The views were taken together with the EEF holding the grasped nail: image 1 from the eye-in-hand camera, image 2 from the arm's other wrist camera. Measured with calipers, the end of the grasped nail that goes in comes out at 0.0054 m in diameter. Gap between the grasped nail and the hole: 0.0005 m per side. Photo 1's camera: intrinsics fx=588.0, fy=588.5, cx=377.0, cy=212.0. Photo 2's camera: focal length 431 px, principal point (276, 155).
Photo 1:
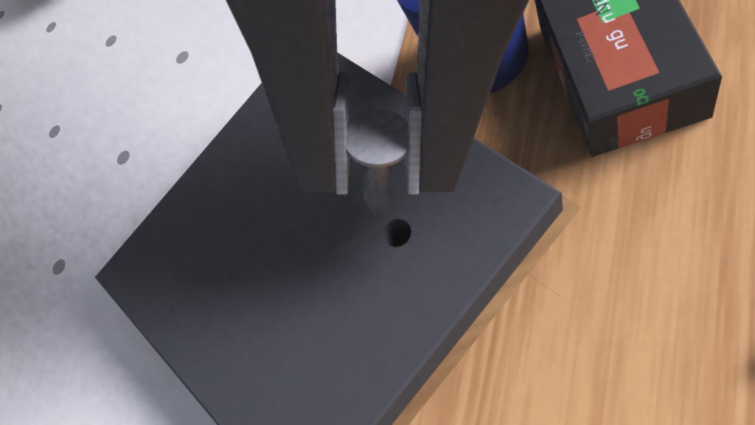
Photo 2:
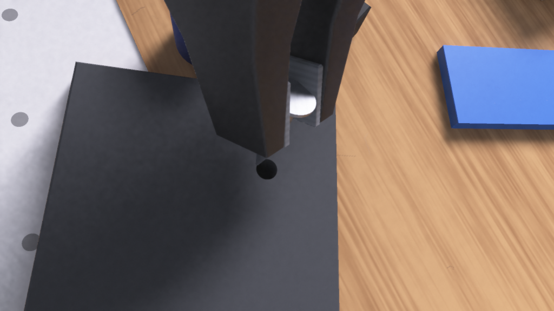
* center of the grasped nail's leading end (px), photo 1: (377, 217)
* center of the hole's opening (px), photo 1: (397, 232)
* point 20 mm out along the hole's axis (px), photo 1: (367, 200)
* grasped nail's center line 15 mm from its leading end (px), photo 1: (377, 177)
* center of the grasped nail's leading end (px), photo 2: (257, 164)
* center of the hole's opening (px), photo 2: (266, 169)
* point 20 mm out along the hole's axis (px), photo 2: (283, 146)
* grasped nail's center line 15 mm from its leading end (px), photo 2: (274, 130)
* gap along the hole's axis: 4.5 mm
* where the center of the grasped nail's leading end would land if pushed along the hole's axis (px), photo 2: (254, 168)
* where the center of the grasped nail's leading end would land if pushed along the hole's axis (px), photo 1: (383, 223)

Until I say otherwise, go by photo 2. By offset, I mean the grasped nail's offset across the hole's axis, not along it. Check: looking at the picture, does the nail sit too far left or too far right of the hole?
Too far left

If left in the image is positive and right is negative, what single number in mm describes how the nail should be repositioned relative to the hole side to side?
-3.8 mm

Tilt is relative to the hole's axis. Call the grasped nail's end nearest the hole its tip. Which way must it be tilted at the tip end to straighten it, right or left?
right

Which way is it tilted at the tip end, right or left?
left

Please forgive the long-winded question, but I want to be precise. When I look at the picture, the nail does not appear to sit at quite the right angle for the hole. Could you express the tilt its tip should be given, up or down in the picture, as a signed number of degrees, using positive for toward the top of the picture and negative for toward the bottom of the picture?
+19°

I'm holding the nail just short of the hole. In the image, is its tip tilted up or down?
Down
